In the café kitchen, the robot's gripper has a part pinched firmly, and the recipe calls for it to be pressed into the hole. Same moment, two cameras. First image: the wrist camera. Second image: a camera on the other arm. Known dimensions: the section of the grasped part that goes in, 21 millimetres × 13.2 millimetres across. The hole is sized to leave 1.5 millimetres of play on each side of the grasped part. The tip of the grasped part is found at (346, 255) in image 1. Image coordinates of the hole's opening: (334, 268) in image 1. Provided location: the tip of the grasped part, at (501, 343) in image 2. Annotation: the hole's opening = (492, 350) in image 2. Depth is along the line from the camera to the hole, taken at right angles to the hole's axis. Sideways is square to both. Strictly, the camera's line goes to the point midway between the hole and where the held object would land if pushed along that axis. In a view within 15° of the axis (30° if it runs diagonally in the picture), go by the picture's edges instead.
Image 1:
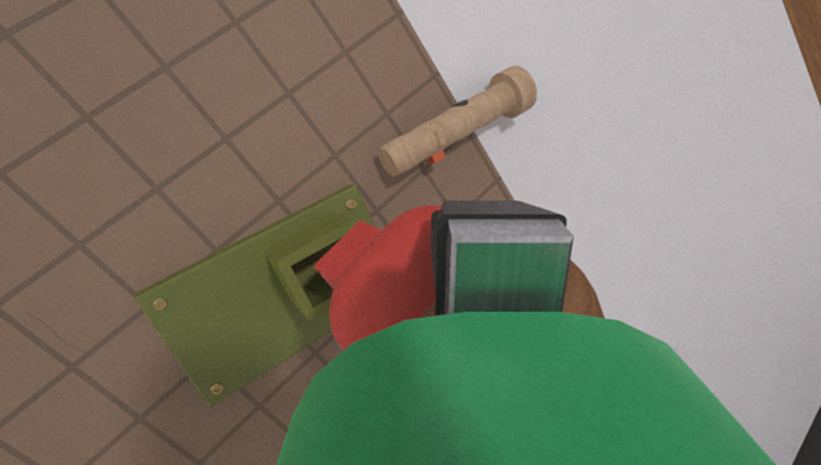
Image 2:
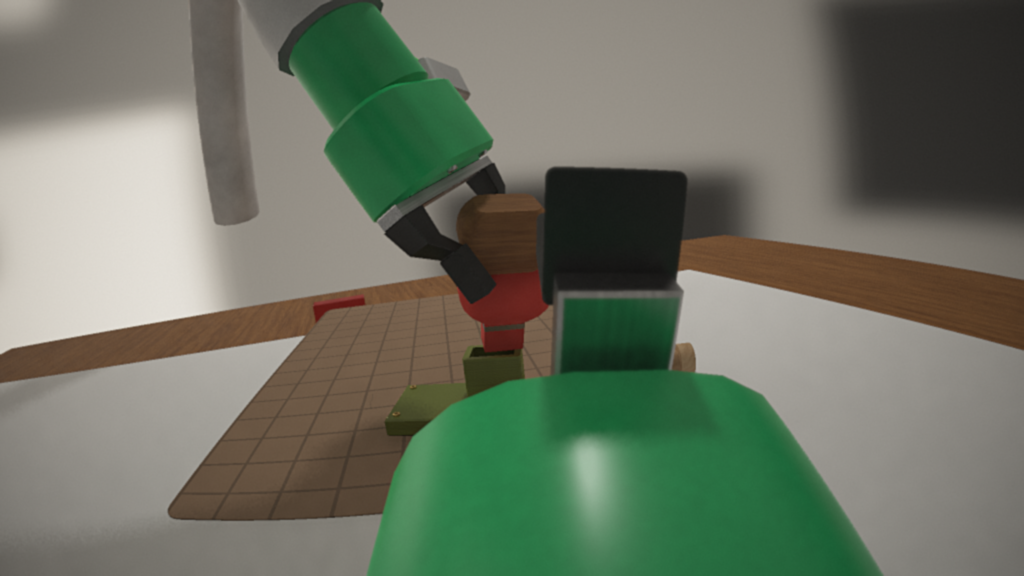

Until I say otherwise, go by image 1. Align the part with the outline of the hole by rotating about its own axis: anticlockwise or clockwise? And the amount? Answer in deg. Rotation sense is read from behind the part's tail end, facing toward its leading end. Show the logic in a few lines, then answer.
Across its leading end, its midline runs from (324, 277) to (367, 233)
Matched to the hole, that would run from (321, 271) to (370, 239)
So it's rolled about 15° anticlockwise
So: 15° clockwise
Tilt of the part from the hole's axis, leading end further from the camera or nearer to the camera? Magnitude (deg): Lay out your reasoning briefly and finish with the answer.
If it were straight, the part would be seen about 21° from end-on
It's seen about 40° from end-on
Its tail end leans 40 - 21 = 19° further from the camera, so its leading end points nearer to the camera
So: 19° nearer
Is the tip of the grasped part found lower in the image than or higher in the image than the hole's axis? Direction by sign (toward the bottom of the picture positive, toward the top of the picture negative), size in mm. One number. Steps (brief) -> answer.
Leading end at (346, 255), hole at (334, 268)
Gap along the axis ≈ 2.8 mm
Pushed straight in, it lands at (343, 253)
Its miss has a component of 17.6 px toward the top of the picture
Scale that way ≈ 3.07 px/mm
Offset = 17.6 / 3.07 = 5.7 mm
So: -5.7
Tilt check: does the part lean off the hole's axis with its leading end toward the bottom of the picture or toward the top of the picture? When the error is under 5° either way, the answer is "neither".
neither
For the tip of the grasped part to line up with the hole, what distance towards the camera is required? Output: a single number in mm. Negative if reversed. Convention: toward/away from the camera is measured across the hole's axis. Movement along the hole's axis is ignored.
0.2
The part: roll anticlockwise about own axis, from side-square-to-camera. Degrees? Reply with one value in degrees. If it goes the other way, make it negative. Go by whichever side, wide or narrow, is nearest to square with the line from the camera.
-16
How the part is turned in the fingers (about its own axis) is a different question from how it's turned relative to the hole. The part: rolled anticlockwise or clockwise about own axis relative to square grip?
anticlockwise
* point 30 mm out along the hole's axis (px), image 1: (367, 289)
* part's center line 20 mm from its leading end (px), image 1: (384, 278)
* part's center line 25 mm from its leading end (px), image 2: (502, 304)
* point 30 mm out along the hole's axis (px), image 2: (486, 296)
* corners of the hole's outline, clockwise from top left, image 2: (473, 347), (515, 344), (514, 354), (468, 357)
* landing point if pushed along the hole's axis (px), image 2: (502, 348)
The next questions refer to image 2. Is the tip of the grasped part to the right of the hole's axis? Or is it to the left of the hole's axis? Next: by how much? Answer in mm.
5.3 mm right
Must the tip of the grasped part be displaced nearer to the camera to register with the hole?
yes
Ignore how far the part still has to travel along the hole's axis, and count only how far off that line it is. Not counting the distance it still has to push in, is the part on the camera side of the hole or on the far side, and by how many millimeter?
On the far side, 2.3 mm.
